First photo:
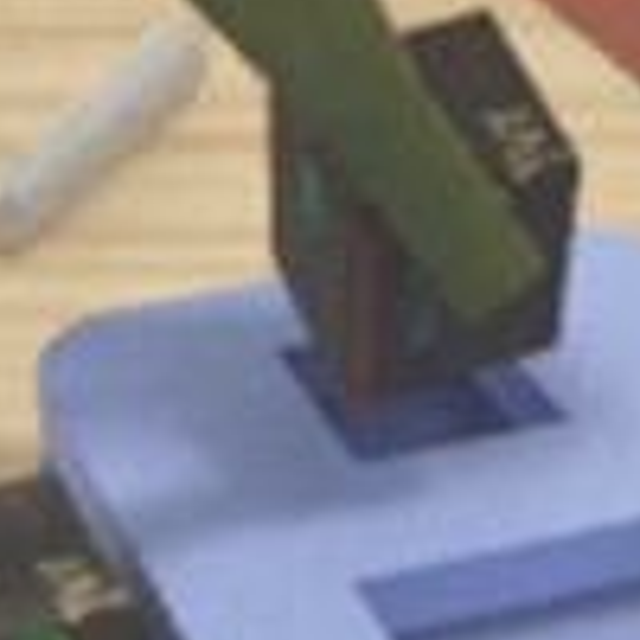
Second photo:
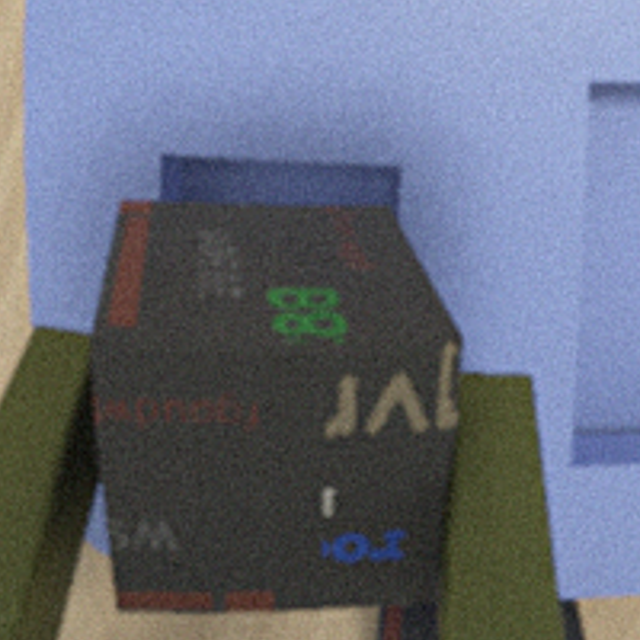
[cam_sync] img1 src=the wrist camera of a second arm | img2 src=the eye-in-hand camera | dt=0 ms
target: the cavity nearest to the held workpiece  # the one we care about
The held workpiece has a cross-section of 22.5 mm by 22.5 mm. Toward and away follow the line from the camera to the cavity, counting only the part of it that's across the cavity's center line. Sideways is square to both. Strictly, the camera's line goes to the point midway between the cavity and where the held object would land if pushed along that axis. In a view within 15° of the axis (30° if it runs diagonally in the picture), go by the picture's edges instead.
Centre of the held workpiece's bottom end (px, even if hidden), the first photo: (410, 304)
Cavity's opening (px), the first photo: (418, 384)
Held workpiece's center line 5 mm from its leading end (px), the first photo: (412, 268)
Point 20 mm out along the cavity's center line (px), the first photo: (432, 209)
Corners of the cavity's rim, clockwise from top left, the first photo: (273, 349), (473, 309), (571, 420), (358, 465)
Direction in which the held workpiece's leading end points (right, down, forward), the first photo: [0.09, 0.53, 0.84]
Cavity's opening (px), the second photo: (277, 278)
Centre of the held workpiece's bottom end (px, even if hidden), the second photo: (253, 321)
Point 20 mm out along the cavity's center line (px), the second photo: (233, 349)
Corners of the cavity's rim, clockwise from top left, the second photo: (159, 153), (401, 165), (397, 394), (165, 377)
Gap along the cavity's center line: 9.4 mm
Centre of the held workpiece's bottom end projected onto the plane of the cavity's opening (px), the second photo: (272, 290)
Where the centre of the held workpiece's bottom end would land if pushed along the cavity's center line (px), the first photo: (404, 384)
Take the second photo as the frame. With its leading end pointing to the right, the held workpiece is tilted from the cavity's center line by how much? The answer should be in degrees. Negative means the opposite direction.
-16
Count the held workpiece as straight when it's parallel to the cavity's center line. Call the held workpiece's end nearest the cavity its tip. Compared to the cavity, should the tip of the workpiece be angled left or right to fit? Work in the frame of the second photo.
Right.
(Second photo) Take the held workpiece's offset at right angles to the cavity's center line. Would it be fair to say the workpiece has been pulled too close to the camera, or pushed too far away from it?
pushed
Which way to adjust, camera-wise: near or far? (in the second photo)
Near.
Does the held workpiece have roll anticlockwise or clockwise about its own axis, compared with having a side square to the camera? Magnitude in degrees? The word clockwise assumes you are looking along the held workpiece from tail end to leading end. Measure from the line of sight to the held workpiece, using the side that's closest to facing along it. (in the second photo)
Clockwise, 7°
